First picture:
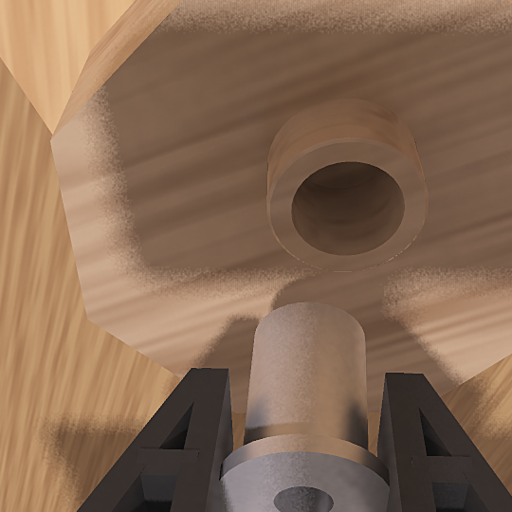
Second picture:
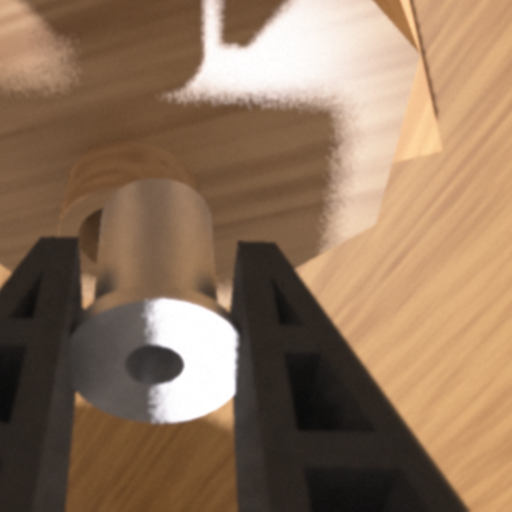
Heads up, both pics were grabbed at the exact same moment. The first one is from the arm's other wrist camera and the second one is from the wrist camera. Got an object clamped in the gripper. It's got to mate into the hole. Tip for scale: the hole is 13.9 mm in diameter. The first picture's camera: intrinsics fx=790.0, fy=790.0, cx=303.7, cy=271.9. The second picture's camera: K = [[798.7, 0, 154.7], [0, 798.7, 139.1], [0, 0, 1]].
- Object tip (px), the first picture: (309, 340)
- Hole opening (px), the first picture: (347, 210)
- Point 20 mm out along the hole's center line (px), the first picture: (360, 321)
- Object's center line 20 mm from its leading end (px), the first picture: (304, 483)
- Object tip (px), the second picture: (156, 222)
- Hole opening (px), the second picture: (126, 240)
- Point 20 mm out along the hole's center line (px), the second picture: (111, 356)
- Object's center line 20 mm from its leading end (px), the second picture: (155, 347)
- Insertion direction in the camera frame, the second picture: [0.06, -0.62, 0.78]
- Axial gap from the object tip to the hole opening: 0.93 cm
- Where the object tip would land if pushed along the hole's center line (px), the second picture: (160, 173)
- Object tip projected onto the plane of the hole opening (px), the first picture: (307, 292)
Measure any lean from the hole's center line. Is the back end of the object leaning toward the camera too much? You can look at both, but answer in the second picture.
Yes
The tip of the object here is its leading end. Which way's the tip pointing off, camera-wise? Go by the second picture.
Away from the camera.
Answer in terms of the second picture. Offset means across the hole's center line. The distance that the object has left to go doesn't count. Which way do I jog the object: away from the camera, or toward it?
away
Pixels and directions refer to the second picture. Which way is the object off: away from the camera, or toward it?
toward
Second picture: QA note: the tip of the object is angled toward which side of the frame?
Left
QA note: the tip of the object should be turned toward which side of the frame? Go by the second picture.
Right
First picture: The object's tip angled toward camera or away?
toward
